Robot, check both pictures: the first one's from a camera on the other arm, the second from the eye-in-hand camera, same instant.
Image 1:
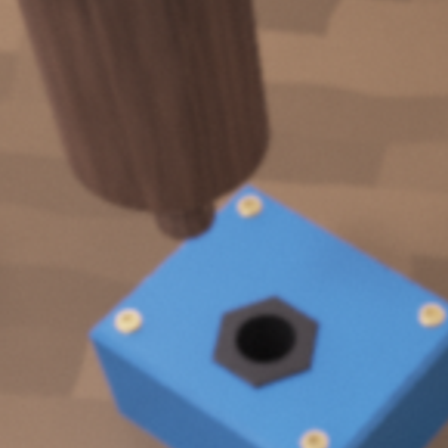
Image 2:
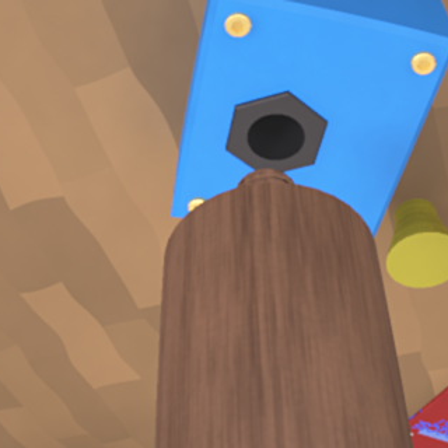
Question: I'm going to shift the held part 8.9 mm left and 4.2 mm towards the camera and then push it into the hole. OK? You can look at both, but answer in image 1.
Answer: Not yet. That move goes the wrong way. Move the held part 8.9 mm right and 4.2 mm towards the camera. Then push it straight in.
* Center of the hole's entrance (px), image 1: (265, 338)
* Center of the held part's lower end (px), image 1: (186, 219)
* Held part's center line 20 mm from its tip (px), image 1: (164, 120)
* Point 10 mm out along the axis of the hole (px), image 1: (258, 302)
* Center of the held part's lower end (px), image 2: (265, 191)
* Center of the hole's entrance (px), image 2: (276, 137)
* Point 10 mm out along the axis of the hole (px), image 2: (276, 168)
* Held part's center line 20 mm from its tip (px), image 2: (271, 281)
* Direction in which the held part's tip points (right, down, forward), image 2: [-0.07, -0.80, 0.60]
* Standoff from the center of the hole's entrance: 28.3 mm
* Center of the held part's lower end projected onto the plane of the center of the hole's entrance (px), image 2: (264, 96)
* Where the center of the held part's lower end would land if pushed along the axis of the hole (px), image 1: (213, 329)
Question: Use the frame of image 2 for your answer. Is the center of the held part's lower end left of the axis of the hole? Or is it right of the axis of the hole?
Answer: Left
